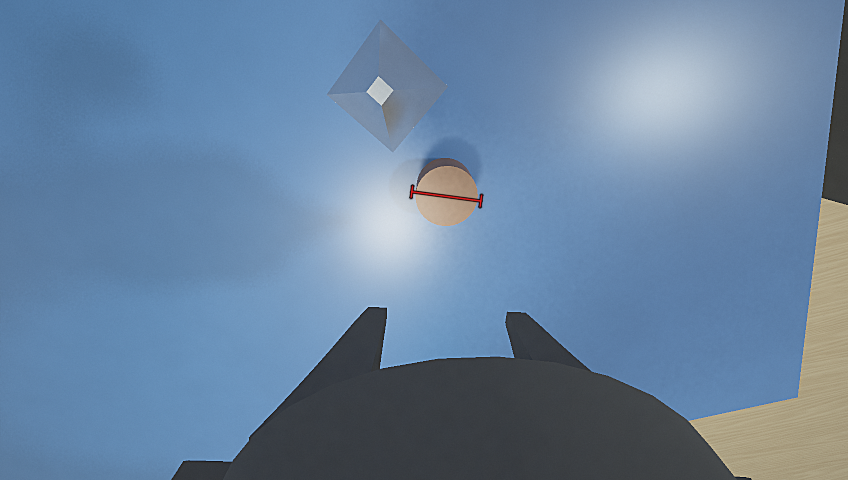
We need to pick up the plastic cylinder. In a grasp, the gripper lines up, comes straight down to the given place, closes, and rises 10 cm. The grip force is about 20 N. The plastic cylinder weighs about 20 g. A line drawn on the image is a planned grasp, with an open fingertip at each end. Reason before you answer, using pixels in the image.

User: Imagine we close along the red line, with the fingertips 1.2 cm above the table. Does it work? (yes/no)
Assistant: Open fingertips: (411, 191) and (480, 200)
Way in: clear.
The fingers overlap it by 1.2 cm from their tips.
Width at the pads: 3.3 cm
Once gripped, the pads press on it head-on.
Weight: about 20 g
Center of mass: (445, 191), 0.3 cm horizontally from the middle of where it's gripped
The pads can hold that.
Answer: yes
